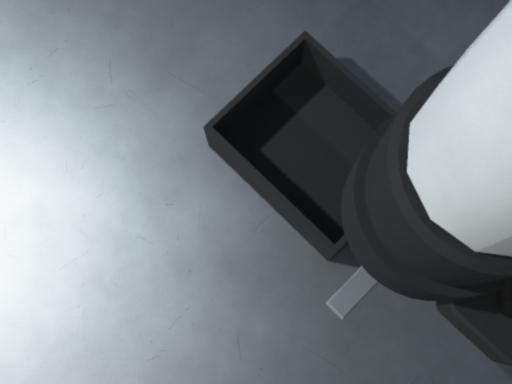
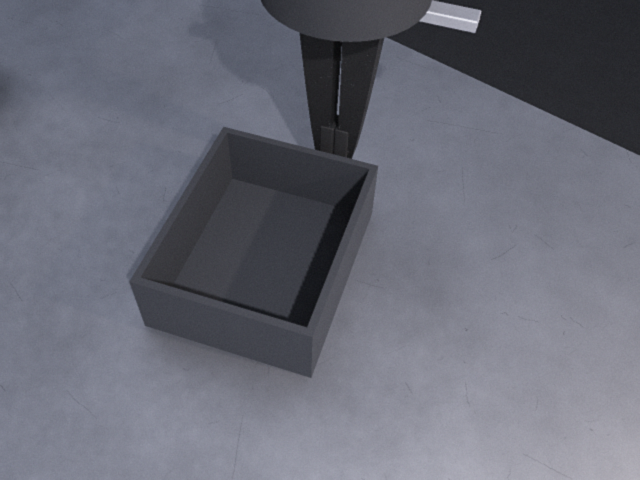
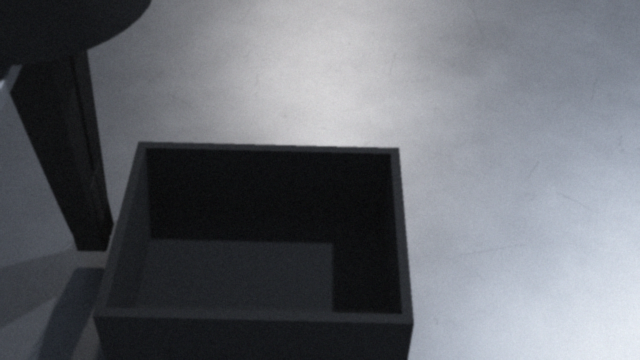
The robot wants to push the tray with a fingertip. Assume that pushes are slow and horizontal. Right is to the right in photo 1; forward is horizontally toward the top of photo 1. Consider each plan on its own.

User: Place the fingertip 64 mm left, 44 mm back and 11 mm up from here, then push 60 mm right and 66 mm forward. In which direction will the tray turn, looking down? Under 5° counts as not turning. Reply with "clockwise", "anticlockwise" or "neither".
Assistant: anticlockwise

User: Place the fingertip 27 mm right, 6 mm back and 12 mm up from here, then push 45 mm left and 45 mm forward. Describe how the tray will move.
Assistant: It slides along with almost no turn.

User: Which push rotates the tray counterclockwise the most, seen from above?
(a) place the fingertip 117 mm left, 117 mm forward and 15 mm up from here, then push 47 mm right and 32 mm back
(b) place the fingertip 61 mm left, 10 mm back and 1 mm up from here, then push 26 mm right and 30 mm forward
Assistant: (b)

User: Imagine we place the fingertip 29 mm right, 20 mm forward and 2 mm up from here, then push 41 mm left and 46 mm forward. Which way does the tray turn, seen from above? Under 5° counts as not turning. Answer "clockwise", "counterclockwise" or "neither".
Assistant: counterclockwise

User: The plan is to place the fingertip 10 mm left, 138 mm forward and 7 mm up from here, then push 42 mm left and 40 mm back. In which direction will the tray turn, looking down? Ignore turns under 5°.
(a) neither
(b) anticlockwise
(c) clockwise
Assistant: b

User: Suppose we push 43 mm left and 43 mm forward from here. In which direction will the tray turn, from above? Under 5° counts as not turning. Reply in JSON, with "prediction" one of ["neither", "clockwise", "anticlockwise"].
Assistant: {"prediction": "clockwise"}

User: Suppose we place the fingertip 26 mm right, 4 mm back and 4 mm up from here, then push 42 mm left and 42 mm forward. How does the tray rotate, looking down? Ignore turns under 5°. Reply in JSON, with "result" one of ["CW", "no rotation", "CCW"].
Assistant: {"result": "no rotation"}

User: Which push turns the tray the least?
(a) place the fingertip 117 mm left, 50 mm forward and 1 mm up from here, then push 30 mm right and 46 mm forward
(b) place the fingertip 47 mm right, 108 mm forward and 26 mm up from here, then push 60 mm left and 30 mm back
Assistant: (b)

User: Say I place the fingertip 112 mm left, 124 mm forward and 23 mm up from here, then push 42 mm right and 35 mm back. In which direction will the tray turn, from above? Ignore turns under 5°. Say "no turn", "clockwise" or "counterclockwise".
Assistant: no turn

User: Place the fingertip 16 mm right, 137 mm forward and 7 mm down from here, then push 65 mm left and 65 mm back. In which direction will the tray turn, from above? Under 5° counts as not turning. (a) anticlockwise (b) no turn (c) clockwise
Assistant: a

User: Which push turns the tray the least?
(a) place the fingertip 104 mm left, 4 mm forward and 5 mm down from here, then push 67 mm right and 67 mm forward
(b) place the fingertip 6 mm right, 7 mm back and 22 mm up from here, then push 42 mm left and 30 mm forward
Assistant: (a)
